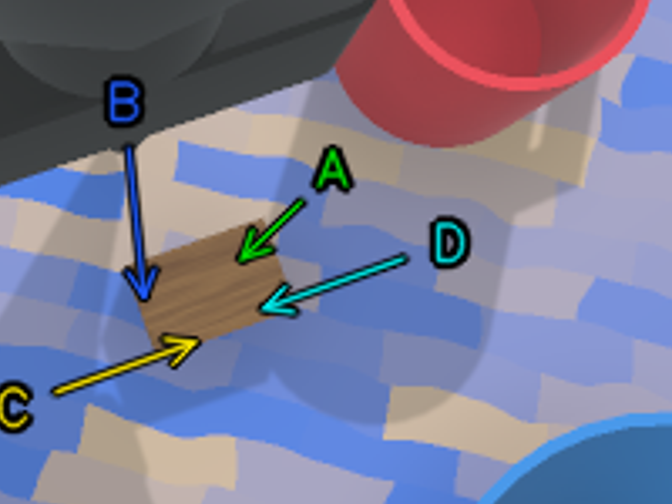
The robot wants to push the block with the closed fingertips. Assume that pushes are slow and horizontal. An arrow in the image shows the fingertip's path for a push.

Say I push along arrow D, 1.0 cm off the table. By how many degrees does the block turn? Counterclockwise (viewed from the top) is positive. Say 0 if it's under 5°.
-8
